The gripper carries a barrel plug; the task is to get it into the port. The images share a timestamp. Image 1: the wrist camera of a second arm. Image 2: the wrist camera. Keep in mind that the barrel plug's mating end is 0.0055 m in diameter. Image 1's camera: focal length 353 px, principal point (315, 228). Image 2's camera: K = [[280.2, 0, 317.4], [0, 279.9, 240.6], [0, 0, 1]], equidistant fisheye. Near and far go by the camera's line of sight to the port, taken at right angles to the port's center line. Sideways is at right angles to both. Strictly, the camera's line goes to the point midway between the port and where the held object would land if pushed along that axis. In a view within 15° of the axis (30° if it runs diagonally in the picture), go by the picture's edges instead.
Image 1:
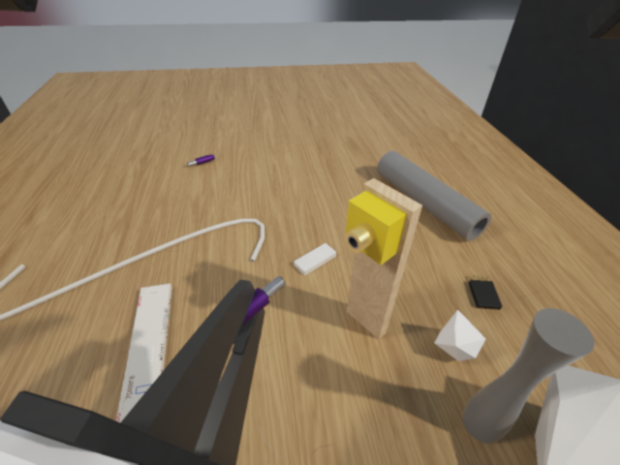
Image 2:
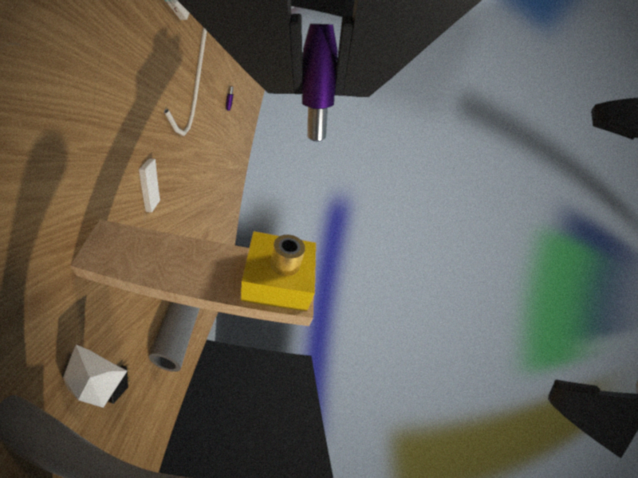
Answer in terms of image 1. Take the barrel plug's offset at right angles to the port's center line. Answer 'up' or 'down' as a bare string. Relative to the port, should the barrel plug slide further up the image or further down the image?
down

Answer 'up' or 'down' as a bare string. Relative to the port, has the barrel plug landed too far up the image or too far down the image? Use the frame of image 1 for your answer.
up

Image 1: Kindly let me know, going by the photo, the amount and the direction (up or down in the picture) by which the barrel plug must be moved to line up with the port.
Down, 4 mm

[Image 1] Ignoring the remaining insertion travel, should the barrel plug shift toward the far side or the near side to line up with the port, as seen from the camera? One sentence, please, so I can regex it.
It should shift toward the near side.

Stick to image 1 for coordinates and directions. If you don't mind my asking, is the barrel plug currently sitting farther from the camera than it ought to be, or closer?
farther

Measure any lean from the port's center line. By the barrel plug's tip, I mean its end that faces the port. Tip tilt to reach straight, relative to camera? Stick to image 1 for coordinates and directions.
10° away from the camera.

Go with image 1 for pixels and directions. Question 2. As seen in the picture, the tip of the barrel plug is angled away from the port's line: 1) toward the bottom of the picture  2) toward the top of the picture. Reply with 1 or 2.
2
